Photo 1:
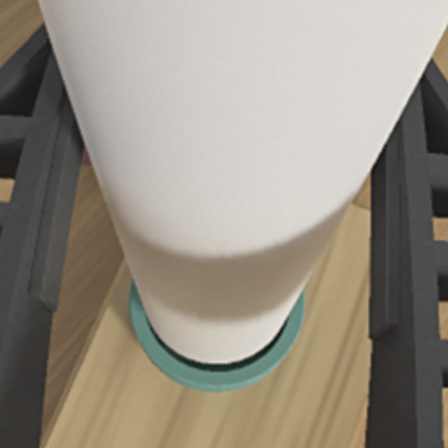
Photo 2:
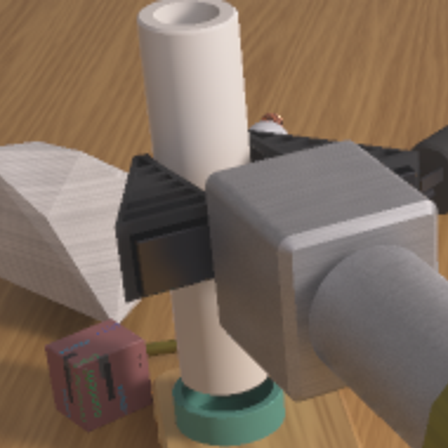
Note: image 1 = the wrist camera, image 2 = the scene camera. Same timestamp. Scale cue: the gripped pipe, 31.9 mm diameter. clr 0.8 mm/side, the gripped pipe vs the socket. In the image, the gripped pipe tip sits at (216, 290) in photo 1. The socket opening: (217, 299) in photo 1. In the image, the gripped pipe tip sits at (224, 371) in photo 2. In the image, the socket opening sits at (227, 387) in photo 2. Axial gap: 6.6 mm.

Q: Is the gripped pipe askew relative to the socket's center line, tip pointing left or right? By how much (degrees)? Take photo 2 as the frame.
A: 0°

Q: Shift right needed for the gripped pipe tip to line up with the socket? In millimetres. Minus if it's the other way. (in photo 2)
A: 0.4
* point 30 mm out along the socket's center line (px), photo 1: (220, 262)
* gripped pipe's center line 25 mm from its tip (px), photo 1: (219, 258)
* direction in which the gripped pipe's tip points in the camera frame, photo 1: [-0.05, 0.39, 0.92]
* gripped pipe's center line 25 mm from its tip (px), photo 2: (218, 310)
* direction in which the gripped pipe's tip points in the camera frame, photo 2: [0.00, 0.78, 0.62]
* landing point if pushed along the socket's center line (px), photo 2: (226, 387)
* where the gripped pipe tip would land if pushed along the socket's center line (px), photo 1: (215, 297)

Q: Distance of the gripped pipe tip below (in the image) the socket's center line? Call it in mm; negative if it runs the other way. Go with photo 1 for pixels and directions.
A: -0.3

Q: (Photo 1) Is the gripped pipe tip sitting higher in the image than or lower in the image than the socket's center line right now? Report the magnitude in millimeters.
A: 0.3 mm higher
